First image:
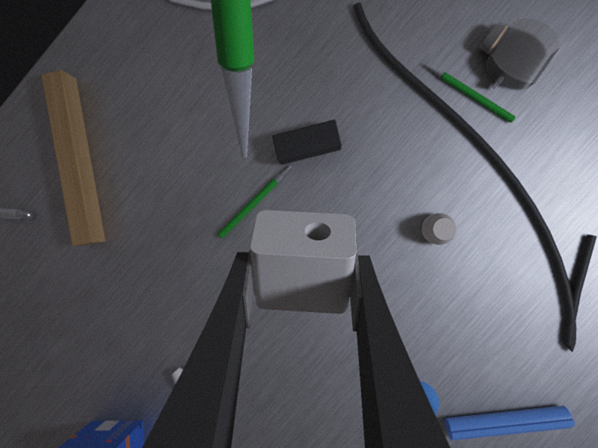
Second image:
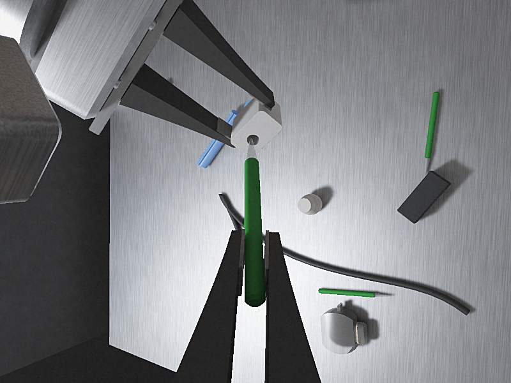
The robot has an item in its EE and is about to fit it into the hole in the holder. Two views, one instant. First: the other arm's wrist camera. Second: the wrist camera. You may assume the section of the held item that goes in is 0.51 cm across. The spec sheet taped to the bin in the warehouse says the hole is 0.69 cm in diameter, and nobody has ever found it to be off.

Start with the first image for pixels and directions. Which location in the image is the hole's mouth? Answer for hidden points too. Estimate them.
[317, 231]

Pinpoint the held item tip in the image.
[244, 156]

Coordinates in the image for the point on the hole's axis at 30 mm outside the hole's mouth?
[323, 131]

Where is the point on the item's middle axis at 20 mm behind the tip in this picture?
[235, 50]

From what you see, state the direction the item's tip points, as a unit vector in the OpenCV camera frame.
[-0.01, 0.76, 0.65]

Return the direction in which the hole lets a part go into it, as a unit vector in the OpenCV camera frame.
[-0.01, 0.73, 0.68]

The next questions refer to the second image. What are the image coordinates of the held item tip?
[251, 139]

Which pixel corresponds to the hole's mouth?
[253, 140]

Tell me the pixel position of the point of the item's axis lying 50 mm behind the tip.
[253, 218]

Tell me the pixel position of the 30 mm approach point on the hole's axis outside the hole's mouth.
[252, 172]

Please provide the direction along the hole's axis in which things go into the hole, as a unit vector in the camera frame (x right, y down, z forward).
[0.01, -0.64, 0.77]

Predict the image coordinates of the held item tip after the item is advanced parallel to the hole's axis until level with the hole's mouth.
[252, 106]

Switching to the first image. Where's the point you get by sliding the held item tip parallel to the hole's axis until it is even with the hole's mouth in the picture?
[254, 266]

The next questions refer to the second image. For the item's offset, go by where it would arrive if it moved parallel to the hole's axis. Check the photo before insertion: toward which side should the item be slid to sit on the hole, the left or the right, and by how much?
The right, 1.0 mm

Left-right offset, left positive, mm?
1.0 mm

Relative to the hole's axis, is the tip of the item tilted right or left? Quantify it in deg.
left, 1.9°

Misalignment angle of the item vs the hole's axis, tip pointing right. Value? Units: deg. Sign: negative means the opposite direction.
-1.9

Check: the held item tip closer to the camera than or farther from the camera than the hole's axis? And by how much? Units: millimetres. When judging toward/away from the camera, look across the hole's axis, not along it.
closer, 20.1 mm

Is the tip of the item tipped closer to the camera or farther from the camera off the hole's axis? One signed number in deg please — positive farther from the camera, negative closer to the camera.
-1.2

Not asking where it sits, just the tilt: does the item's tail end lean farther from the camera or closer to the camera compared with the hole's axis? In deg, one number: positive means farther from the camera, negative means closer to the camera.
1.2
